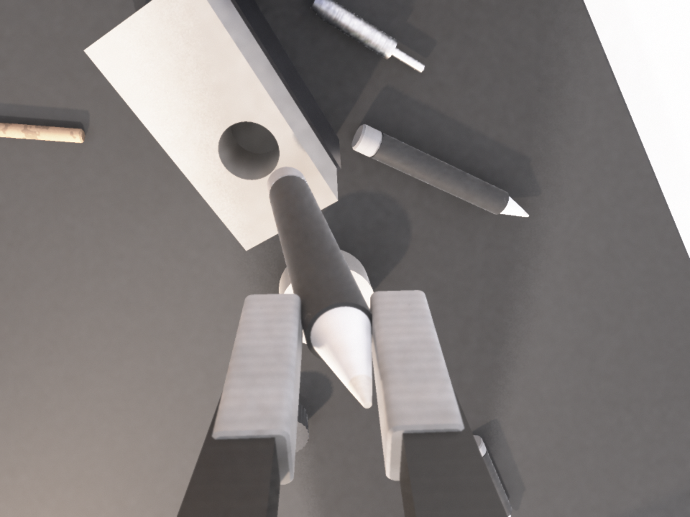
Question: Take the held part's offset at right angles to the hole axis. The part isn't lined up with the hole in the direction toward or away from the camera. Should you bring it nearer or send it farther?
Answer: Nearer

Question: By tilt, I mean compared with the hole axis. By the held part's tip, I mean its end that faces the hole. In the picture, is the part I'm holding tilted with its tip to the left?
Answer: Yes

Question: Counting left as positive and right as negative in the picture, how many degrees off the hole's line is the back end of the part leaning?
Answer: -8.6°

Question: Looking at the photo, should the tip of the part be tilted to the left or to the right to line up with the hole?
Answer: To the right.

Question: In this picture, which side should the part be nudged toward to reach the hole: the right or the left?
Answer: It should be nudged toward the left.

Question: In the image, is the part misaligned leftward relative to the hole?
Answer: No

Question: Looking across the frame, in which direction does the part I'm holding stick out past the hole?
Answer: To the right.

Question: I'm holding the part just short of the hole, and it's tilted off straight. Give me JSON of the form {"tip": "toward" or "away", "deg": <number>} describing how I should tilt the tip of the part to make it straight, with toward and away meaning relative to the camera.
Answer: {"tip": "toward", "deg": 8.1}

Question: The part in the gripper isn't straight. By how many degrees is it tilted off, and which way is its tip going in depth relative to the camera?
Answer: 8.1°, tip away from the camera
